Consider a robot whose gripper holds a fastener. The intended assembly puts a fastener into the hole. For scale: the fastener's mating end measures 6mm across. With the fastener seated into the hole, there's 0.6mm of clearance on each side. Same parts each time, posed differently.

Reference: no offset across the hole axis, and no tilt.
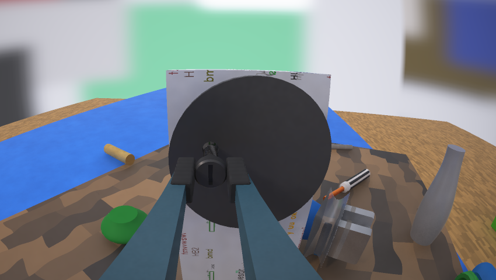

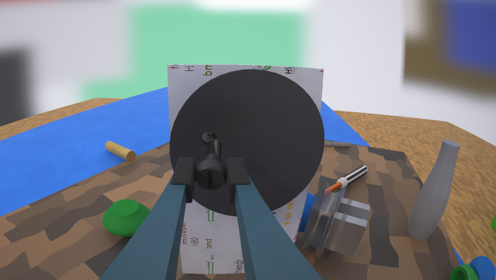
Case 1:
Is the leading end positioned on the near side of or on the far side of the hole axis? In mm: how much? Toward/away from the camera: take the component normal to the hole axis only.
1 mm to the near side
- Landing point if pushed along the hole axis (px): (214, 137)

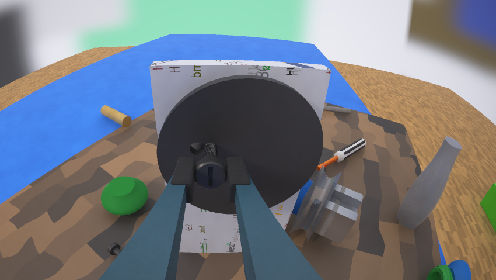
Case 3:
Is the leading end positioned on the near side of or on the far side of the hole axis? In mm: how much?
1 mm to the near side
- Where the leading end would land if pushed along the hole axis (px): (210, 147)
